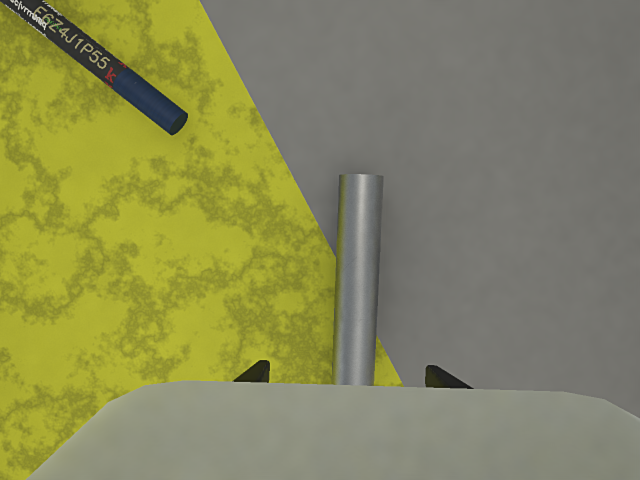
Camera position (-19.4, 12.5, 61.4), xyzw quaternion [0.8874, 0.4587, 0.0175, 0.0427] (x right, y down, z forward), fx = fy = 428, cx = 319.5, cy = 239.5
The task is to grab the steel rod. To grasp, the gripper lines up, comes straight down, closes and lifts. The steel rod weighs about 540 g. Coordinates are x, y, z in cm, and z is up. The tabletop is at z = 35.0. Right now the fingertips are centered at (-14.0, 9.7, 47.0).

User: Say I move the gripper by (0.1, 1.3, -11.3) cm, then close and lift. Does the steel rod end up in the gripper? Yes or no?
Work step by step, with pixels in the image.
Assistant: Open fingertips: (310, 286) and (399, 288)
Their height above the table: 0.6 cm
Way in: clear.
The fingers overlap it by 2.0 cm from their tips.
Width at the pads: 2.5 cm
Once gripped, the pads press on it head-on.
Weight: about 540 g
Center of mass: (356, 289), 0.1 cm horizontally from the middle of where it's gripped
The pads can hold that.
Answer: Yes

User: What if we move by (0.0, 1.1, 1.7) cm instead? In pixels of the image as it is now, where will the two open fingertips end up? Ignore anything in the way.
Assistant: (290, 373) and (467, 378)

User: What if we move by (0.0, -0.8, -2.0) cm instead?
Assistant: (259, 362) and (396, 366)

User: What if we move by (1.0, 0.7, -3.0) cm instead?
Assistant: (305, 350) and (434, 354)
